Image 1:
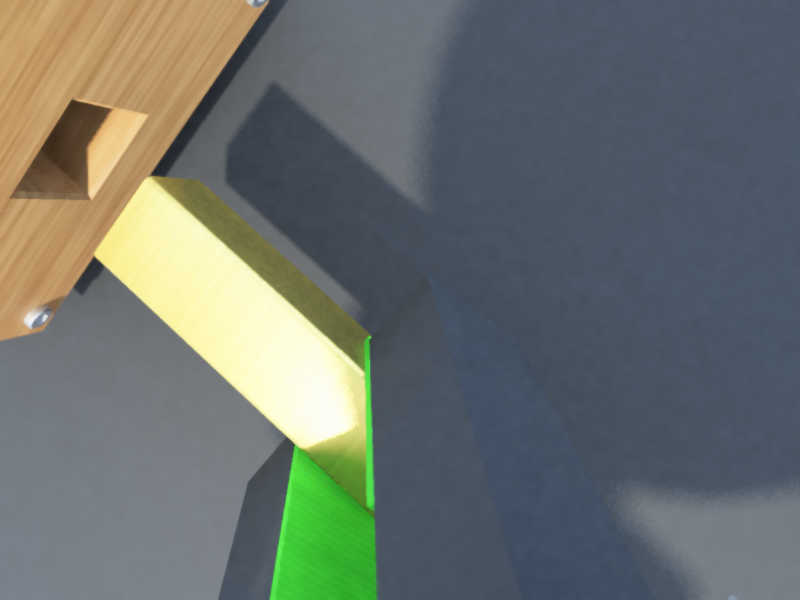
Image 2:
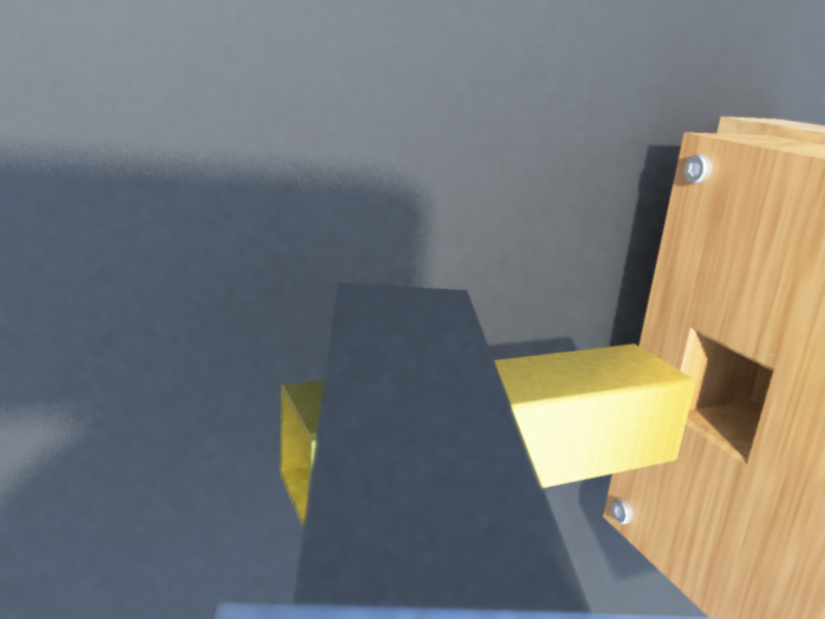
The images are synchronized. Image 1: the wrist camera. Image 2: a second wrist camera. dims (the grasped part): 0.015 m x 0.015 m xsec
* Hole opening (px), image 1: (83, 154)
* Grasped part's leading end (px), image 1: (149, 216)
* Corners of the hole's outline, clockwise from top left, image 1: (73, 102), (143, 117), (90, 196), (15, 194)
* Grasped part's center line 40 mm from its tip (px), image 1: (343, 394)
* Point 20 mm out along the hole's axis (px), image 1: (175, 239)
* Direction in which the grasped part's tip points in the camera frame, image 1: [-0.74, -0.66, 0.10]
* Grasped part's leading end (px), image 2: (652, 400)
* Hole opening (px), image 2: (717, 393)
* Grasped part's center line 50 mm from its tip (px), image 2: (374, 444)
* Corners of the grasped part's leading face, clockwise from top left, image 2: (631, 341), (696, 380), (675, 463), (615, 418)
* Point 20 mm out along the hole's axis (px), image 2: (627, 408)
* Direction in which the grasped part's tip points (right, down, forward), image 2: [0.92, -0.07, 0.40]
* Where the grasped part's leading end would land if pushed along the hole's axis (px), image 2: (716, 390)
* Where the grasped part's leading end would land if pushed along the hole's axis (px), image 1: (84, 156)

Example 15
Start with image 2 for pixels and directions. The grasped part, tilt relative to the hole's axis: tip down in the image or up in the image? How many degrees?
0 deg

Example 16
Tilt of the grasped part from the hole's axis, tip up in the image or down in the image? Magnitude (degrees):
0 deg

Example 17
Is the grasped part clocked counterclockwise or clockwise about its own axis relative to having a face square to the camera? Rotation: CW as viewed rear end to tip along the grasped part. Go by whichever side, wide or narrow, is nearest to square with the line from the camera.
Clockwise

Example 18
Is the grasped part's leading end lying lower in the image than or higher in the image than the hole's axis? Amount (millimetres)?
Higher, 1 mm

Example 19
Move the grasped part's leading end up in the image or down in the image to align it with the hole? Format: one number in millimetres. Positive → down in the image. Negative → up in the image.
1

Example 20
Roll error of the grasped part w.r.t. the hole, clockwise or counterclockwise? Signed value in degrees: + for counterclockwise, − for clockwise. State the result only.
0

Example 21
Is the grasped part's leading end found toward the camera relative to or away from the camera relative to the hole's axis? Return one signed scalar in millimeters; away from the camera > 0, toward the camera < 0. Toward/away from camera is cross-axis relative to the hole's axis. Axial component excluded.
0
